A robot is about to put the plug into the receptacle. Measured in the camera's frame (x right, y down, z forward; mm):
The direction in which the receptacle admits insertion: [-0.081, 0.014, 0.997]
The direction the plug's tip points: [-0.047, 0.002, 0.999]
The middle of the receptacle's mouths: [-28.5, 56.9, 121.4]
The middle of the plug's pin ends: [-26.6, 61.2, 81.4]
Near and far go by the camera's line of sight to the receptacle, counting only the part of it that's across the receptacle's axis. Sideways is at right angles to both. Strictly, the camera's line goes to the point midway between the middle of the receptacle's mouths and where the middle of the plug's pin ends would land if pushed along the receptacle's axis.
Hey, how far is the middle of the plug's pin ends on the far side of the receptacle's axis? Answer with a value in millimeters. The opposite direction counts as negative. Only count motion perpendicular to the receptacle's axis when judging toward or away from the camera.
5

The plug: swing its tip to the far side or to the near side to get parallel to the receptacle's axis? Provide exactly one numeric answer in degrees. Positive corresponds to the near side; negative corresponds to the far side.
-1.3

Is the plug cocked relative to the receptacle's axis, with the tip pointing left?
No
